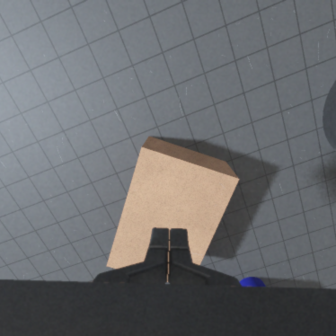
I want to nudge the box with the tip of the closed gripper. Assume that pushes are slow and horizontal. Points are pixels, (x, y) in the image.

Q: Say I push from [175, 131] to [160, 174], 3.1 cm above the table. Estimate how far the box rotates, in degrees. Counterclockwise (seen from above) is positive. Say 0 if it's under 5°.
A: 17
